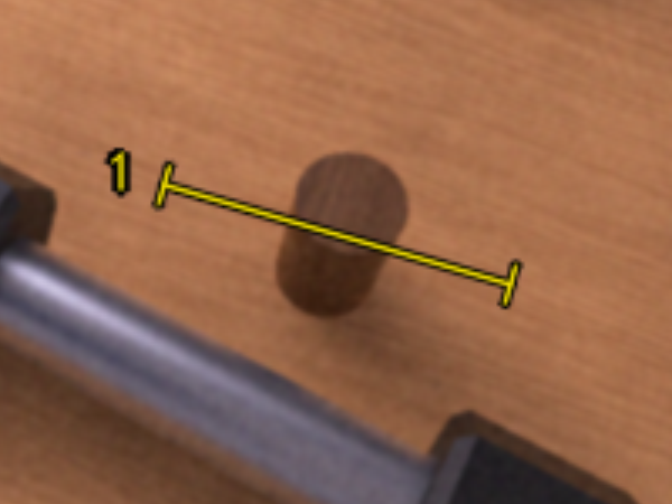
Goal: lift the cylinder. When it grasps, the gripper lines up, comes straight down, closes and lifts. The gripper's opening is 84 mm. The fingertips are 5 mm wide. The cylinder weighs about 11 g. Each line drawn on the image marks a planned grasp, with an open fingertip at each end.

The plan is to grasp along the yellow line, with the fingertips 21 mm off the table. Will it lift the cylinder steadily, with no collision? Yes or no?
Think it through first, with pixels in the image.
Open fingertips: (164, 185) and (510, 284)
Way in: clear.
The fingers overlap it by 18 mm from their tips.
Width at the pads: 24 mm
Once gripped, the pads press on it head-on.
Weight: about 11 g
Center of mass: (336, 239), 1 mm horizontally from the middle of where it's gripped
The pads can hold that.
Answer: Yes
